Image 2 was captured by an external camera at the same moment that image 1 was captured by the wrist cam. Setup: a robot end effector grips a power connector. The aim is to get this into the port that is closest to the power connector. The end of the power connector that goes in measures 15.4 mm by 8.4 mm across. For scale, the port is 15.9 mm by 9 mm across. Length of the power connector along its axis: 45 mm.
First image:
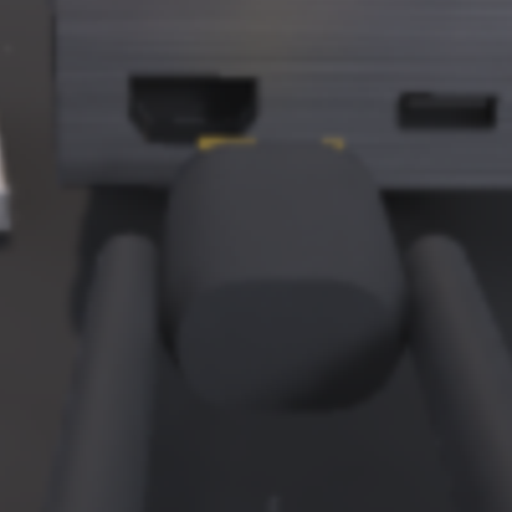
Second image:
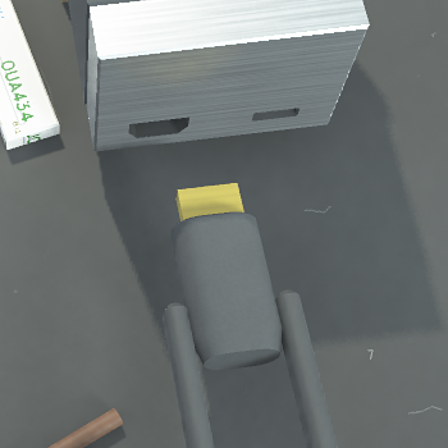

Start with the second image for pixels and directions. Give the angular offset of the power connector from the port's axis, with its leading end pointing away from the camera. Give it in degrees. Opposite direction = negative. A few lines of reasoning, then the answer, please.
Leading end at (205, 193)
30 mm back along its center line: (229, 301)
If it were straight, that would be at (228, 304)
The difference has a component of 2.3 px towards the camera
At about 1.23 px/mm, that's 2.3 / 1.23 = 1.9 mm
Its tail end leans asin(1.9 / 30) = 4° that way, so its leading end points away from the camera
So: +4

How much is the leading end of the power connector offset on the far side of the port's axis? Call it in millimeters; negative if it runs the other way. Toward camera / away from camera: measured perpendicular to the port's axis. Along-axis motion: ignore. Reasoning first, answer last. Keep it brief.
The second image: leading end at (205, 193), port at (158, 128)
The first image: leading end at (270, 175), port at (192, 110)
Let g be the gap along the axis, d the offset away from the second image's camera, and s the offset to the right in the second image
s ≈ 8.7 mm
In the second image it looks 18.7 mm out along the axis: 0.9 g + 0.43 d - 0.01 s = 18.7
In the first image it looks 6.7 mm out along the axis: 0.33 g + 0.92 d - 0.2 s = 6.7
Solving: g = 19.9 mm, d = 2.0 mm
So: +2.0

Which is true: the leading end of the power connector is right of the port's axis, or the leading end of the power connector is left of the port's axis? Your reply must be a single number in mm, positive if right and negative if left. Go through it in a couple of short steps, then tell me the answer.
Leading end at (205, 193), port at (158, 128)
Gap along the axis ≈ 19.8 mm
Pushed straight in, it lands at (191, 125)
Its miss has a component of 33.3 px right
Scale that way ≈ 3.81 px/mm
Offset = 33.3 / 3.81 = 8.7 mm
So: +8.7

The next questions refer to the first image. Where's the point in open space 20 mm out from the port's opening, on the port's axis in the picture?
(189, 170)

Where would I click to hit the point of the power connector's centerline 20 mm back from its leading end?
(277, 239)

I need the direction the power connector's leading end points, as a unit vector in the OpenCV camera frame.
[-0.02, -0.30, 0.95]

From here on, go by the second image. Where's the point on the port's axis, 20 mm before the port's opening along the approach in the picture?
(171, 197)

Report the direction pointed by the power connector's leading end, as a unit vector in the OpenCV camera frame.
[-0.09, -0.84, 0.53]

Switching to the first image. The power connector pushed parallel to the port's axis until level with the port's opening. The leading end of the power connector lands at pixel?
(265, 115)

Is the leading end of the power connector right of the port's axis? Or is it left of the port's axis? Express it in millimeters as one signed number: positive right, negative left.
+8.9

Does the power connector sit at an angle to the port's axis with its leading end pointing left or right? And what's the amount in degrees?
0°

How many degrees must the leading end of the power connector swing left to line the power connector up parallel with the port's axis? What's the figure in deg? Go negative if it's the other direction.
0
